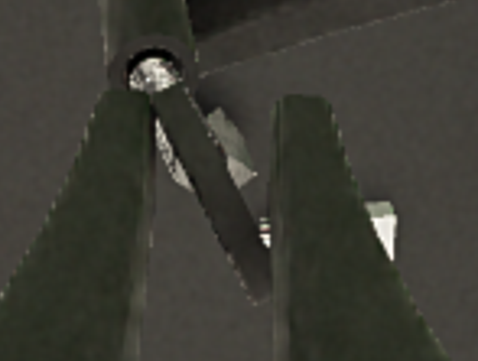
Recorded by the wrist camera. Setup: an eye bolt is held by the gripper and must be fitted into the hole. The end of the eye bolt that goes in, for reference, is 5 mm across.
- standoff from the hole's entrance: 1 mm
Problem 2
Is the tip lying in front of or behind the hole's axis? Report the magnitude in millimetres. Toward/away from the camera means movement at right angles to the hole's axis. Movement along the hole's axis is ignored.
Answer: 0 mm
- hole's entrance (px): (154, 76)
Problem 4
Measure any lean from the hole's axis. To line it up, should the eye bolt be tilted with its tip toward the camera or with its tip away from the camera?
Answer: Tilt it 5.4° with its tip toward the camera.
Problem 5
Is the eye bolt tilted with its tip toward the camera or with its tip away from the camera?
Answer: It's tilted 5.4° with its tip away from the camera.
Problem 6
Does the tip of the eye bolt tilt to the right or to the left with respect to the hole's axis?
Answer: left
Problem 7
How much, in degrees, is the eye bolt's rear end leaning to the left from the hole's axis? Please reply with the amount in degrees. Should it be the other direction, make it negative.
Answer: -7.6
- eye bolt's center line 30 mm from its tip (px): (220, 200)
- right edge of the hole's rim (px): (183, 71)
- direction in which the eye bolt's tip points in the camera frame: [-0.20, -0.32, 0.93]
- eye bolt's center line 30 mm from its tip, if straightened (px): (177, 239)
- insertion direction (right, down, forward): [-0.09, -0.43, 0.90]
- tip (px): (153, 81)
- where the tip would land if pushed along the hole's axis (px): (152, 76)
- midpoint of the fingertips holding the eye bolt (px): (212, 156)
